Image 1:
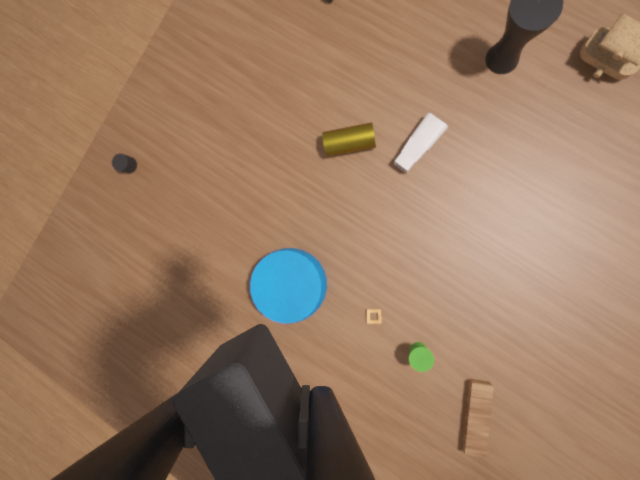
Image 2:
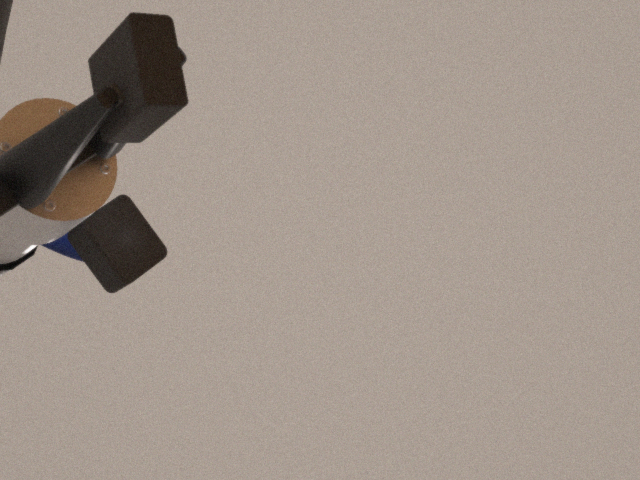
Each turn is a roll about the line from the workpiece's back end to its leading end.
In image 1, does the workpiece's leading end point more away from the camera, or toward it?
away
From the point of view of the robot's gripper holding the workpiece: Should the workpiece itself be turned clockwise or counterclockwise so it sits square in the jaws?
clockwise
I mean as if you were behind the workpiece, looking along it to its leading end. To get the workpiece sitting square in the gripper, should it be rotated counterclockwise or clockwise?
clockwise
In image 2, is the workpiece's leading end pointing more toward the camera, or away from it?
toward
